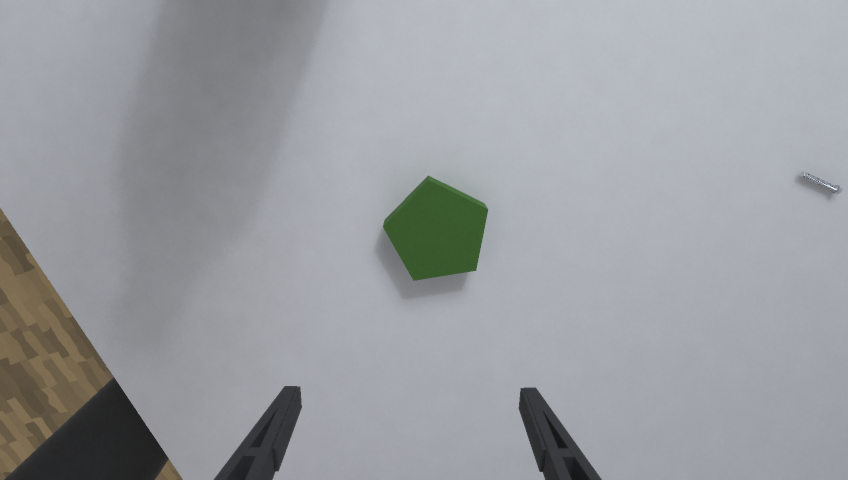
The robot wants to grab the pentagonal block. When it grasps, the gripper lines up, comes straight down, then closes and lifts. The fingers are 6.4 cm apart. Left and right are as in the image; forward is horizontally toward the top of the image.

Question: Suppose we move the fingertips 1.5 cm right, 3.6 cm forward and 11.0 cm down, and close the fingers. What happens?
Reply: The fingers miss it, and close on air.

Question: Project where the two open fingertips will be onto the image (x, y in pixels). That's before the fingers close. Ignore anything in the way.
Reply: (377, 196) and (505, 198)

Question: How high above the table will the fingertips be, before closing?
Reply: 1.7 cm
